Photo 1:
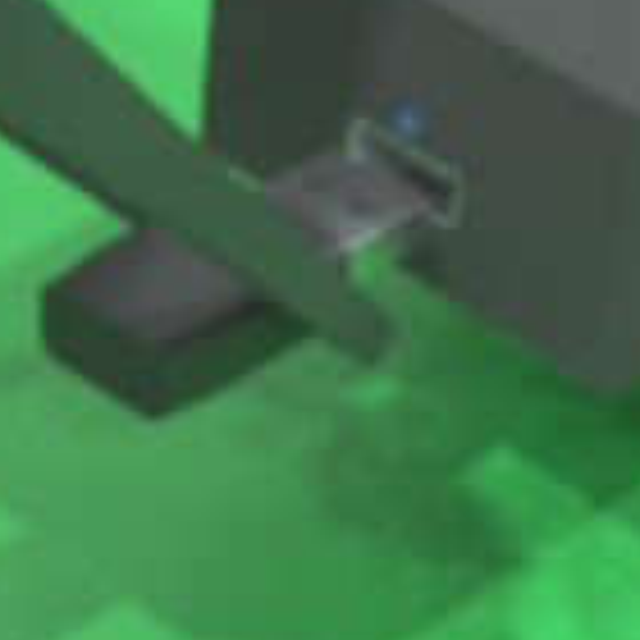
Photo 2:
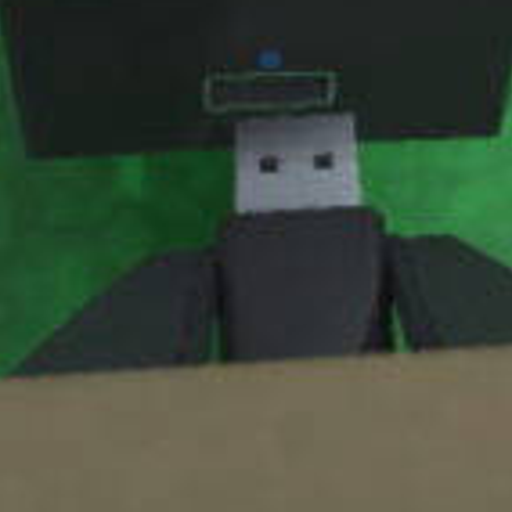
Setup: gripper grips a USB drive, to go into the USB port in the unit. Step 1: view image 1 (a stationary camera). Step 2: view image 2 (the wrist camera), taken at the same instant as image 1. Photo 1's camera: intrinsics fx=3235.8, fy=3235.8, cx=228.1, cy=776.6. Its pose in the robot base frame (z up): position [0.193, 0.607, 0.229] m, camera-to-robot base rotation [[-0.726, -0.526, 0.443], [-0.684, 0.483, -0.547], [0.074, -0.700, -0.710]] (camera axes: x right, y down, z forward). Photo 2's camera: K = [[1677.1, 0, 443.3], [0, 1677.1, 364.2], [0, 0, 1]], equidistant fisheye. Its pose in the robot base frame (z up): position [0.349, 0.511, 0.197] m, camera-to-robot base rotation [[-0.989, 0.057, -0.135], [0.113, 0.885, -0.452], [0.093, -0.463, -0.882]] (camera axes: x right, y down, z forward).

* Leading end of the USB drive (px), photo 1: [378, 194]
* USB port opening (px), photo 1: [403, 172]
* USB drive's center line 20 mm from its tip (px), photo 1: [223, 282]
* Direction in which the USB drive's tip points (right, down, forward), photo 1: [0.70, -0.48, 0.53]
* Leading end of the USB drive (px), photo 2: [294, 128]
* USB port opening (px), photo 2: [269, 90]
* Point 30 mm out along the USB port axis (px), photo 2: [288, 348]
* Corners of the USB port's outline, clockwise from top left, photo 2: [207, 78], [331, 72], [329, 102], [208, 107]
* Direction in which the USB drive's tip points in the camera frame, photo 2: [-0.09, -0.89, 0.45]
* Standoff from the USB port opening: 6.1 mm
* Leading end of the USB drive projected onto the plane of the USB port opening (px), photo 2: [290, 80]
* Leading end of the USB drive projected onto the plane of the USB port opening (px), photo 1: [422, 168]
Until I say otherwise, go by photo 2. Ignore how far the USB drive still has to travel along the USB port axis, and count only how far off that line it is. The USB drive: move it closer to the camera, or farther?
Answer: Farther
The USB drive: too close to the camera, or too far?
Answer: Too close
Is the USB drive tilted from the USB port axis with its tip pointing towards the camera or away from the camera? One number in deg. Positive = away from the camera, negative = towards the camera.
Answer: -0.4
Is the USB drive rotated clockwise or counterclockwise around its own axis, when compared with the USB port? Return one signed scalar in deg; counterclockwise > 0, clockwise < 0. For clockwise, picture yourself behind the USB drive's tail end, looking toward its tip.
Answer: 3.0
